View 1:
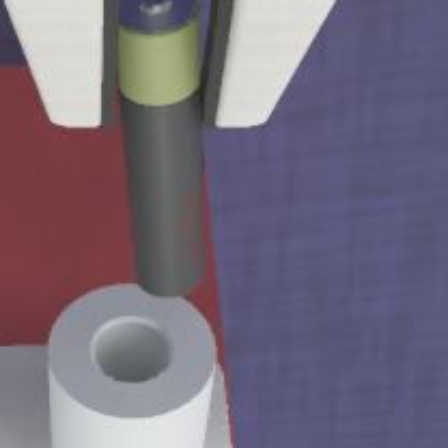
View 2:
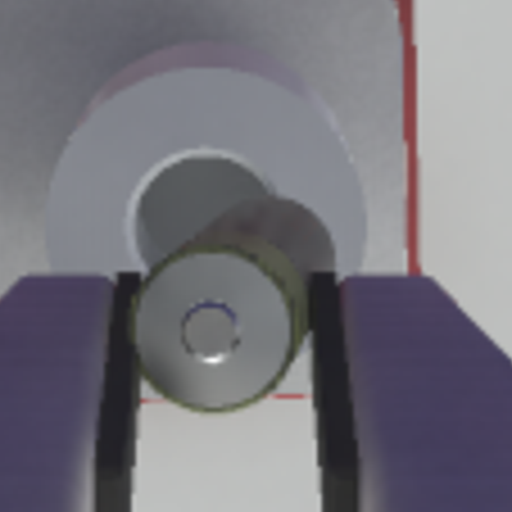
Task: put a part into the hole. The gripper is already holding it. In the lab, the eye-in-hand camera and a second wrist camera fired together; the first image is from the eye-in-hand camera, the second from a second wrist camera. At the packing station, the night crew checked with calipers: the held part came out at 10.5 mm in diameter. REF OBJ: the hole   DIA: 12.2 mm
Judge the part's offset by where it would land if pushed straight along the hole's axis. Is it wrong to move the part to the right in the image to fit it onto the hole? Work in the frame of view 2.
Yes
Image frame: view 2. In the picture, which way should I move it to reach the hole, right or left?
left
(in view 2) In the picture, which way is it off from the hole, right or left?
right
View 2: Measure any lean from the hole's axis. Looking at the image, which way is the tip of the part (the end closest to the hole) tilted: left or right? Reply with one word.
right
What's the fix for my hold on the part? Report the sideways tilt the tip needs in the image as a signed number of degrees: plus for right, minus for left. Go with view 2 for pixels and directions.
-5°
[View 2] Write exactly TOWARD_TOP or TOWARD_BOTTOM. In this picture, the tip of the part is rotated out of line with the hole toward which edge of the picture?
TOWARD_BOTTOM
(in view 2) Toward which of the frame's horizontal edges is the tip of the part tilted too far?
Toward the bottom edge
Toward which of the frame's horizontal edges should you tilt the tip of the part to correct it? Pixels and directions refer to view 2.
Toward the top edge
